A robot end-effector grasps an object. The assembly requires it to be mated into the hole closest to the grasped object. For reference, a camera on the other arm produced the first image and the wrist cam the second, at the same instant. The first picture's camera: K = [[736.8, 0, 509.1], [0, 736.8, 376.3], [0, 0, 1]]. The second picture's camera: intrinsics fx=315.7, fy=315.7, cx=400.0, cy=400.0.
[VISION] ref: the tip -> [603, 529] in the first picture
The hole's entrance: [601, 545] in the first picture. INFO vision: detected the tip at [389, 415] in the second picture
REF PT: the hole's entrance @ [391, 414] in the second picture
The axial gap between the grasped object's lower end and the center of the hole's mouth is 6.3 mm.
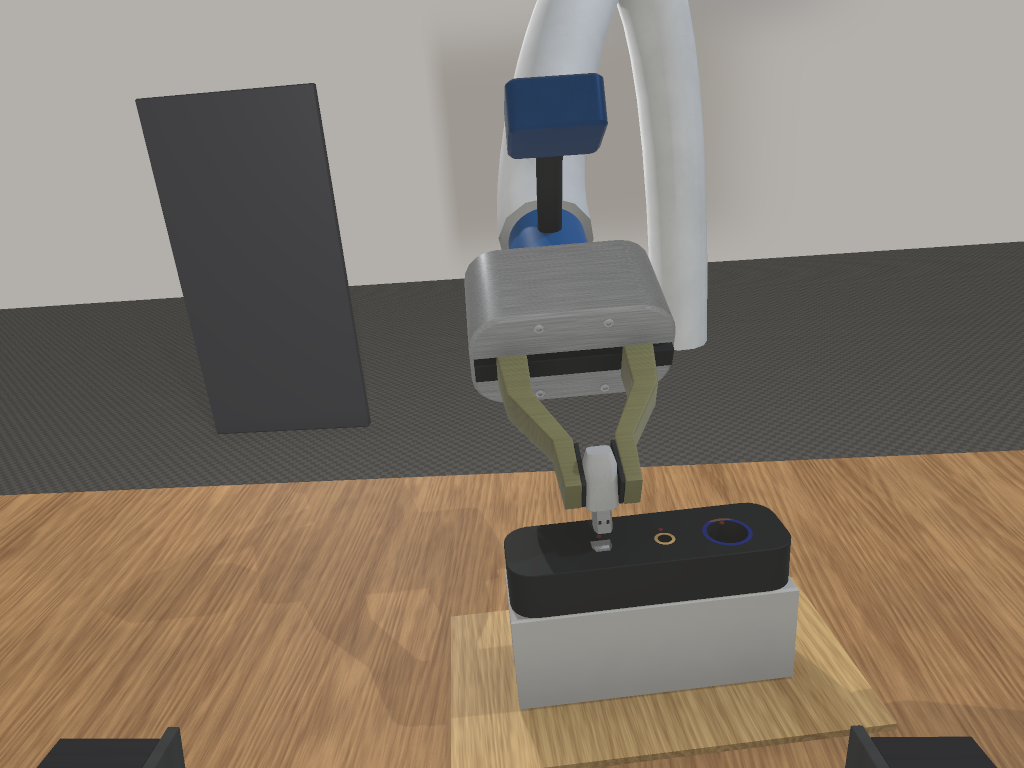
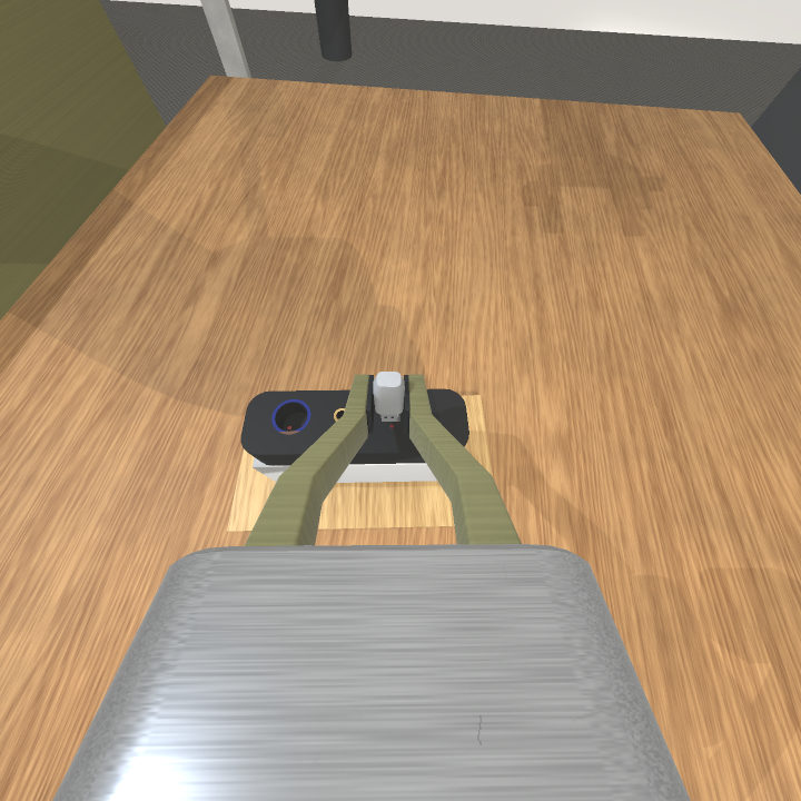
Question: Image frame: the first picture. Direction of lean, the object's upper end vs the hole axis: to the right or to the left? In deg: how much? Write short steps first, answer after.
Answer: Tip at [603, 529]
30 mm back along its center line: [599, 467]
If it were straight, that would be at [600, 467]
The difference has a component of 0.9 px to the left
At about 2.4 px/mm, that's 0.9 / 2.4 = 0.4 mm
Its upper end leans asin(0.4 / 30) = 1° that way, so its tip points to the right
Final answer: Left, 1°

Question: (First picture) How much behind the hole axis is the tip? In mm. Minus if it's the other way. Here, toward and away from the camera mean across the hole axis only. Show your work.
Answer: The first picture: tip at [603, 529], hole at [601, 545]
The second picture: tip at [389, 415], hole at [391, 414]
Let g be the gap along the axis, d the offset away from the first picture's camera, and s the offset to the right in the first picture
s ≈ 0.8 mm
In the first picture it looks 7.0 mm out along the axis: 0.83 g + 0.56 d = 7.0
In the second picture it looks -0.2 mm out along the axis: 0.4 g - 0.9 d + 0.16 s = -0.2
Solving: g = 6.3 mm, d = 3.2 mm
Final answer: 3.2

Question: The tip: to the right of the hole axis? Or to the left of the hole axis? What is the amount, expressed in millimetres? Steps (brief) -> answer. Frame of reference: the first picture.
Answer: Tip at [603, 529], hole at [601, 545]
Gap along the axis ≈ 6.3 mm
Pushed straight in, it lands at [603, 541]
Its miss has a component of 1.9 px to the right
Scale that way ≈ 2.32 px/mm
Offset = 1.9 / 2.32 = 0.8 mm
Final answer: Right, 0.8 mm

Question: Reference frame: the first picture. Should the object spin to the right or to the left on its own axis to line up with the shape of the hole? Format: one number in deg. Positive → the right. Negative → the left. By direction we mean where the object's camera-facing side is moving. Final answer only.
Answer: 1
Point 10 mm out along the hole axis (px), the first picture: [601, 525]
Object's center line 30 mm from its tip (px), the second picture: [388, 388]
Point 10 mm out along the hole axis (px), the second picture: [391, 407]
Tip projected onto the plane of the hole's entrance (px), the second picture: [389, 419]

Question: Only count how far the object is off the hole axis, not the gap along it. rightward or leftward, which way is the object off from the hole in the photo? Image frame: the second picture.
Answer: leftward
